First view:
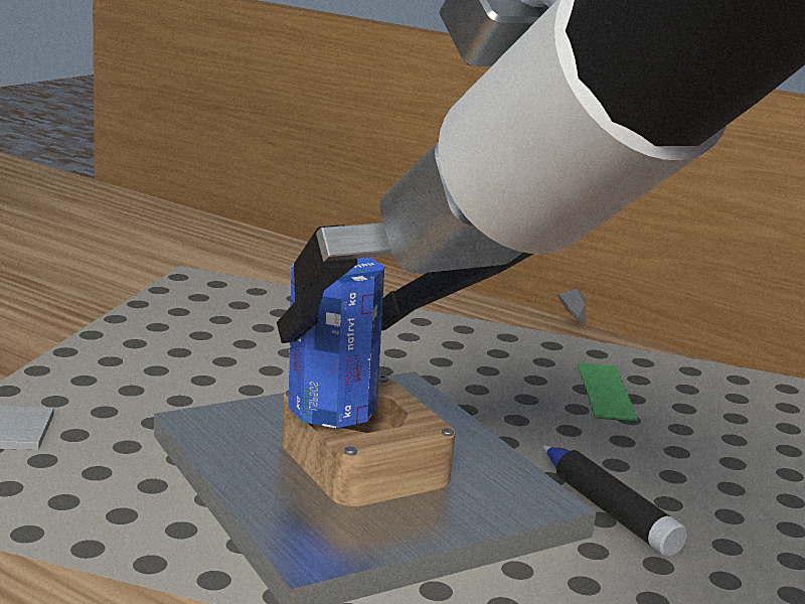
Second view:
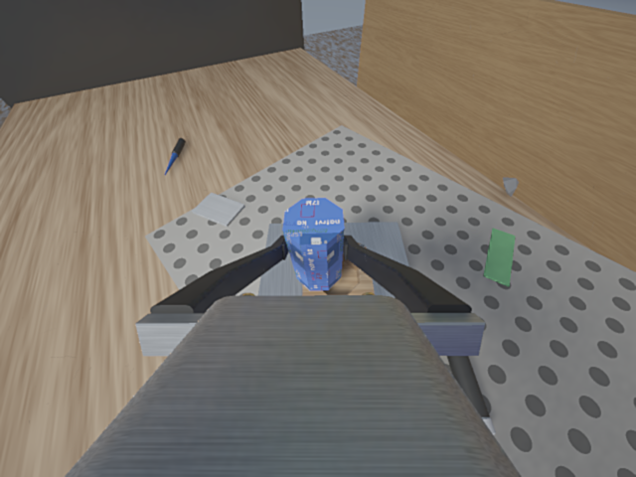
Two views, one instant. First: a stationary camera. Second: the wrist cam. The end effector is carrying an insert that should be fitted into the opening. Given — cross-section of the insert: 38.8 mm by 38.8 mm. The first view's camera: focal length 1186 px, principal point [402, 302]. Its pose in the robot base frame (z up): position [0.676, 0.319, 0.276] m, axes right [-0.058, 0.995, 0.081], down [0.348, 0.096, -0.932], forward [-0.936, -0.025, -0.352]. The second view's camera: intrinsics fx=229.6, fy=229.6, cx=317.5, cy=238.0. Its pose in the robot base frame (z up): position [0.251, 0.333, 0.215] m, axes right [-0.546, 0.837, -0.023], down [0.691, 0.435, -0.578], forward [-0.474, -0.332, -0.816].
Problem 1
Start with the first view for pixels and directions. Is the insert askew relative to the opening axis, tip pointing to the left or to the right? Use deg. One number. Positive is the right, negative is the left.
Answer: 1

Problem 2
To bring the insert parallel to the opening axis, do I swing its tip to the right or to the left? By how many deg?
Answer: left, 1°

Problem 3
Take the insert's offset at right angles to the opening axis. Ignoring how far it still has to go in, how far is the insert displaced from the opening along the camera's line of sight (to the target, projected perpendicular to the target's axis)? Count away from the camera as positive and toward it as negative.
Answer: -7.3 mm

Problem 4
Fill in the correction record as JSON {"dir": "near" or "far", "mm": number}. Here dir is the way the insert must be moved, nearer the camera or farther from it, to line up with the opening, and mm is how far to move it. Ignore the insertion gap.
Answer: {"dir": "far", "mm": 7.3}

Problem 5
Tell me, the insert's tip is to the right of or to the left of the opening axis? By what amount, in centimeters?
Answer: left, 1.42 cm

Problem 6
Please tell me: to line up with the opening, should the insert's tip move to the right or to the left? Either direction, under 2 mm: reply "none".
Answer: right

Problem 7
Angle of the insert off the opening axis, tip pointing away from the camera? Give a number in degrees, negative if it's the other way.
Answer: 1

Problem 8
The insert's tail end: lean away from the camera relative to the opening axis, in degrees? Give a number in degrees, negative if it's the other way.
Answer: -1

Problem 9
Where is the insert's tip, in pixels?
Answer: [332, 407]

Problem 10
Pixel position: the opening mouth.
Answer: [362, 410]

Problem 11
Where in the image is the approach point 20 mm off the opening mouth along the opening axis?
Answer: [365, 372]

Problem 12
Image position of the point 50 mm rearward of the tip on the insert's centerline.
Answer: [336, 308]

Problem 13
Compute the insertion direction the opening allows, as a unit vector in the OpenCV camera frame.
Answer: [-0.08, 0.93, 0.35]

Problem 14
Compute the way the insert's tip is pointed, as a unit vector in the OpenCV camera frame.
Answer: [-0.06, 0.93, 0.37]

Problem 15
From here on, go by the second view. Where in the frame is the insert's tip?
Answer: [318, 270]

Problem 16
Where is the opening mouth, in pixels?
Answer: [336, 272]

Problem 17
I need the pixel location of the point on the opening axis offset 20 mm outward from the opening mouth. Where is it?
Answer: [337, 261]

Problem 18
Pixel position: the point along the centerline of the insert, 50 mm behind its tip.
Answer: [315, 237]

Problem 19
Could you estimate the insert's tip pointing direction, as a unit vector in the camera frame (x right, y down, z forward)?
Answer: [0.05, 0.58, 0.82]

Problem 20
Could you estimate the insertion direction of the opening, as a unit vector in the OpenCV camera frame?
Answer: [0.02, 0.58, 0.82]

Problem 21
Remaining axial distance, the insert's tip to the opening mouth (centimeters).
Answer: 0.42 cm

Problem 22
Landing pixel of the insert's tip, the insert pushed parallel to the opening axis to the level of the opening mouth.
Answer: [318, 272]

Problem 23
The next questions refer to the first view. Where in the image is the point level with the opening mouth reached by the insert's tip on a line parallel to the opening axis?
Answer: [332, 415]
